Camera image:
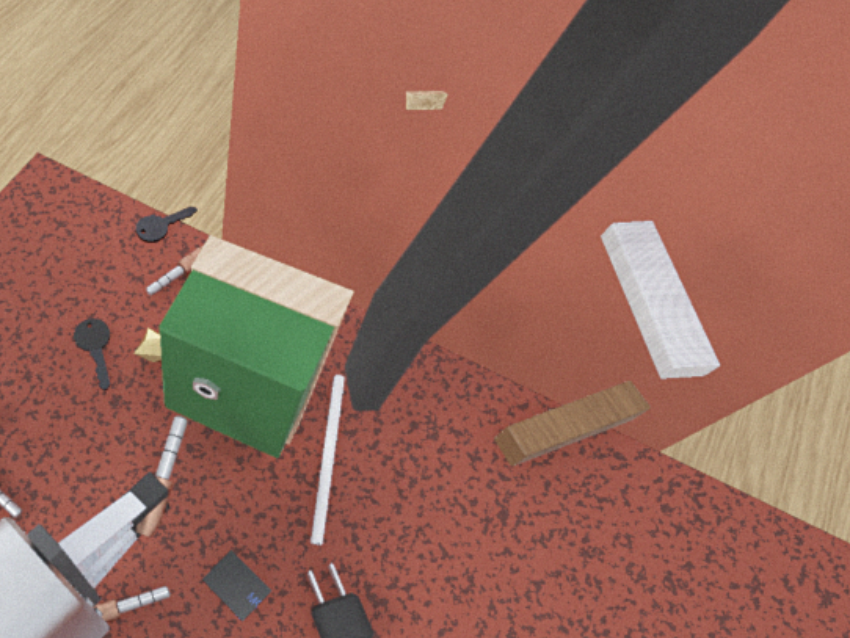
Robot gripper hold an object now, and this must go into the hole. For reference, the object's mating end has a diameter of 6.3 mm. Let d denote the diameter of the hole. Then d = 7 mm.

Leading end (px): [181, 417]
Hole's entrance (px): [205, 390]
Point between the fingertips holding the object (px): [160, 490]
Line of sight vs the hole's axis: 66.1°
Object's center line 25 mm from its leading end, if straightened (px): [156, 463]
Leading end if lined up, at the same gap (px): [189, 419]
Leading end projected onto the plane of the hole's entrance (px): [197, 388]
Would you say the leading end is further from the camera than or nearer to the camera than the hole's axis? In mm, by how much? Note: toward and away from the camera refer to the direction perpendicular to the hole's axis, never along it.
2.2 mm further
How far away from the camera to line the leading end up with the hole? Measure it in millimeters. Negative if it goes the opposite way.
-2.2
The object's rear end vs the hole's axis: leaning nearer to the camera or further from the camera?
Further
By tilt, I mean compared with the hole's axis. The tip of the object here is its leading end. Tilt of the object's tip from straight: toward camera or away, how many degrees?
Toward, 8.3°
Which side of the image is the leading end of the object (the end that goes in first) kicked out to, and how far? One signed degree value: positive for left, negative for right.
10.4°
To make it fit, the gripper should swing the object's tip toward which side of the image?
Right
